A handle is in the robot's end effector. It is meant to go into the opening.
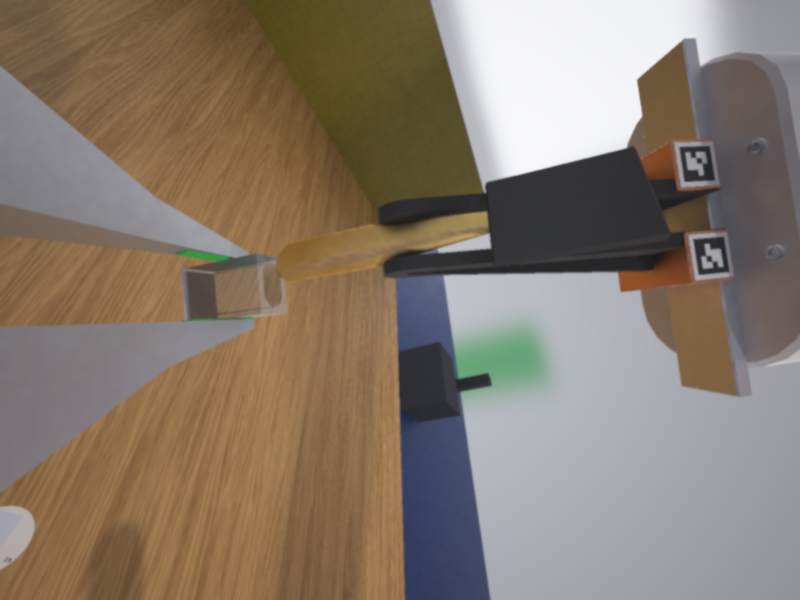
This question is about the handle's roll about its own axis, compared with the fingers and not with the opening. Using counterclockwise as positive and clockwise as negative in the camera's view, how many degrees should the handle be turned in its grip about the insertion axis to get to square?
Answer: +26.1°
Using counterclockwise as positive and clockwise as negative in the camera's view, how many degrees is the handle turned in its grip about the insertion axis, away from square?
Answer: -26.1°
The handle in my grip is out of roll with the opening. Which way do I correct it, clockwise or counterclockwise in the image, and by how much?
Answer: Counterclockwise, by 26.1°.
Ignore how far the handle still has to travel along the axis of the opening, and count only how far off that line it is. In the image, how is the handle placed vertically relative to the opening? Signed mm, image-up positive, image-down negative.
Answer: +7.0 mm
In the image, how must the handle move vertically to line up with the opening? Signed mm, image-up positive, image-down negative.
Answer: -7.0 mm
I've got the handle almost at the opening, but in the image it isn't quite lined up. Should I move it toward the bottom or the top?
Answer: bottom
